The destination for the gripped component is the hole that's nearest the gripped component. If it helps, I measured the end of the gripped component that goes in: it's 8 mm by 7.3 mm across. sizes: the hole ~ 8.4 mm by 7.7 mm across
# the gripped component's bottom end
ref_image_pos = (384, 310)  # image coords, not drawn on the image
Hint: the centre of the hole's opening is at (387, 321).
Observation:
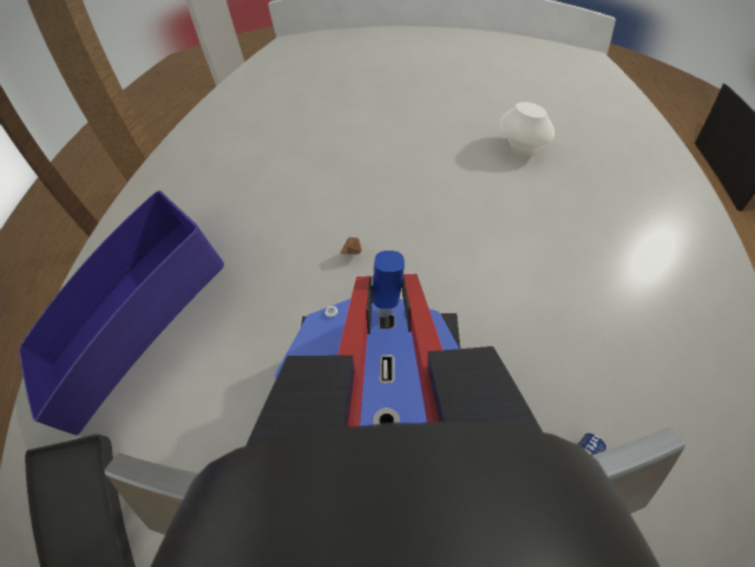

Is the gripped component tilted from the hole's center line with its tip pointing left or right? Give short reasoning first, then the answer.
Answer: Tip at (384, 310)
30 mm back along its center line: (387, 279)
If it were straight, that would be at (379, 279)
The difference has a component of 7.6 px right
At about 2.25 px/mm, that's 7.6 / 2.25 = 3.4 mm
Its back end leans asin(3.4 / 30) = 7° that way, so its tip points left
Answer: Left

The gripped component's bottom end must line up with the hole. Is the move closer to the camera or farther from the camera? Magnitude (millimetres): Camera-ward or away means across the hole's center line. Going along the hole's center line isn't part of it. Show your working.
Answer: Tip at (384, 310), hole at (387, 321)
Gap along the axis ≈ 2.6 mm
Pushed straight in, it lands at (384, 312)
Its miss has a component of 9.1 px farther from the camera
Scale that way ≈ 1.7 px/mm
Offset = 9.1 / 1.7 = 5.4 mm
Answer: Closer, 5.4 mm

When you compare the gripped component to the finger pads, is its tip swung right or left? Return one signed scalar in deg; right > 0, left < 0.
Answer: -4

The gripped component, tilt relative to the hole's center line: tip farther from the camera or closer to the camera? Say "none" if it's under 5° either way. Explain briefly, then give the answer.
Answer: If it were straight, the gripped component would be seen about 27° from end-on
It's seen about 27° from end-on
Its back end leans 27 - 27 = 0°
Answer: none
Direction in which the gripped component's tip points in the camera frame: [-0.04, 0.54, 0.84]
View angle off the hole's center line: 25°
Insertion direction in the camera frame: [0.08, 0.54, 0.84]
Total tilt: 7°
